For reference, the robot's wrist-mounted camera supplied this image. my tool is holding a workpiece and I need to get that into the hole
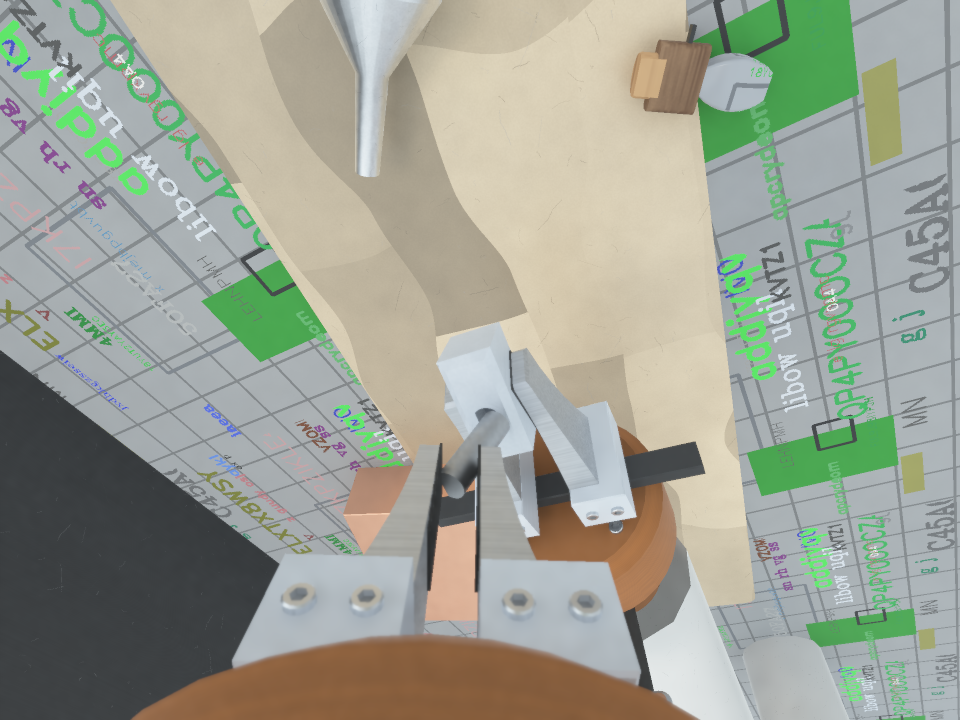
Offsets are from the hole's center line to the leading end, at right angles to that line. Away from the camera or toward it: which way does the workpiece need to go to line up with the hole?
away
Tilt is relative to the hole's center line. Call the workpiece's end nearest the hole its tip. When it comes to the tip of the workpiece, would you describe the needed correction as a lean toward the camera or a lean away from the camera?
Away
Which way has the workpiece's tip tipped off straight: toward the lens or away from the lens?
Toward the lens, by 13°.
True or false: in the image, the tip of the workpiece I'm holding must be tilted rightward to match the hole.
False
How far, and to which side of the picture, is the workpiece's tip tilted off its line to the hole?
16° to the right
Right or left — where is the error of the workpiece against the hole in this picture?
Right
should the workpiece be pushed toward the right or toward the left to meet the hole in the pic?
toward the left
